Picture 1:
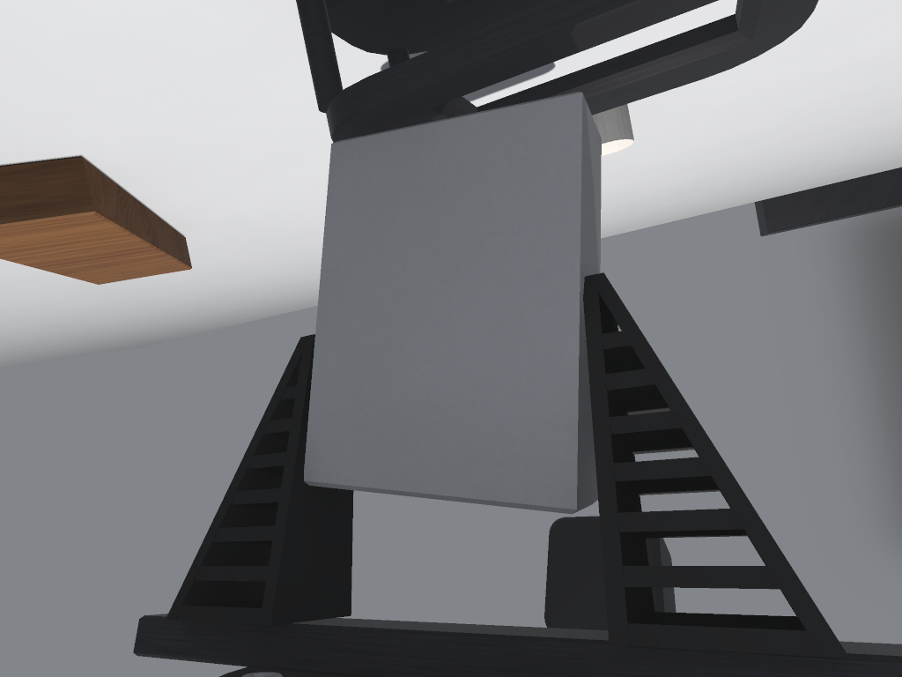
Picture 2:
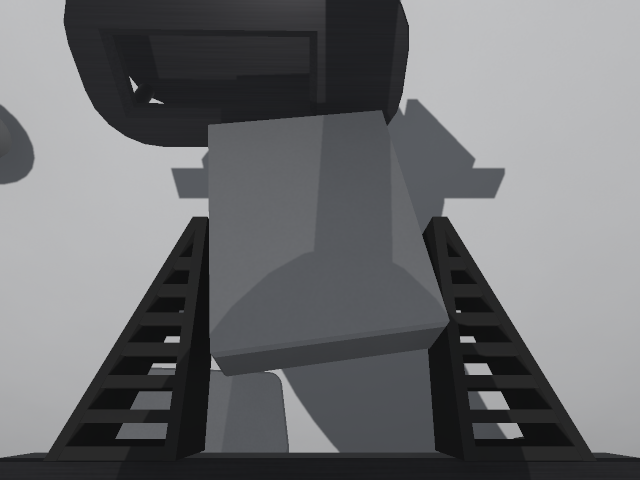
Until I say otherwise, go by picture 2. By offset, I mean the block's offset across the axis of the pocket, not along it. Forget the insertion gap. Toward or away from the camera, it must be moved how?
Toward the camera
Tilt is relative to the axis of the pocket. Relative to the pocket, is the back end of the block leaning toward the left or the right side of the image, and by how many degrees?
Toward the right side, 13 degrees
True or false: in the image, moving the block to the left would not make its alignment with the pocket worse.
True
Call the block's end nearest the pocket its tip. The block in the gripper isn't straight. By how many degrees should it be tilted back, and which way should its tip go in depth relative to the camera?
12°, tip away from the camera
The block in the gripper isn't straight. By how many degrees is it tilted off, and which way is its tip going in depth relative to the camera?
12°, tip toward the camera
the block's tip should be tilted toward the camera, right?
no
